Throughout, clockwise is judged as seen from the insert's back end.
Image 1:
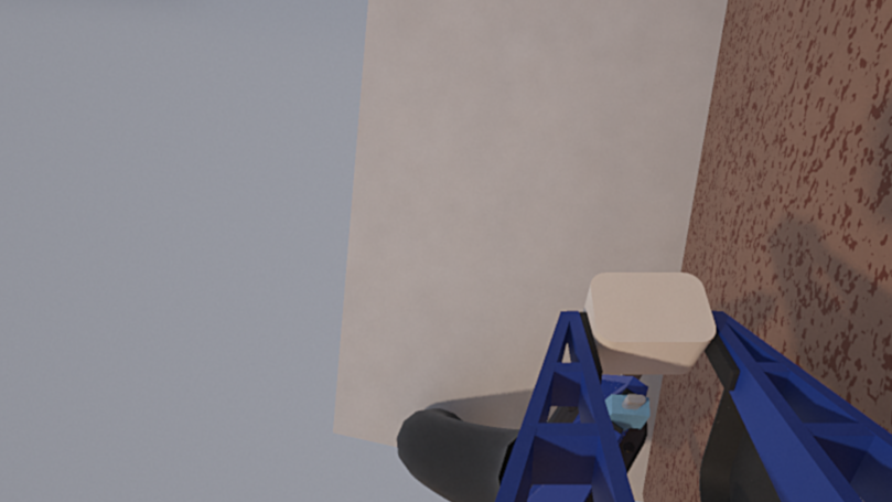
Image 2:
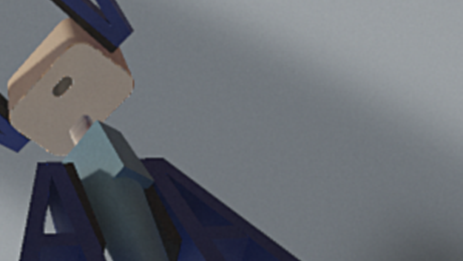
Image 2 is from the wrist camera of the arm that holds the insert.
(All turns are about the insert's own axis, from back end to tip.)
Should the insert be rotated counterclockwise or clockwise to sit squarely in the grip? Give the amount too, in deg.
Counterclockwise, 31°
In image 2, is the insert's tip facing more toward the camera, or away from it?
Away
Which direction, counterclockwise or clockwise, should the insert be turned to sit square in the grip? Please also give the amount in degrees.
Counterclockwise, 31°
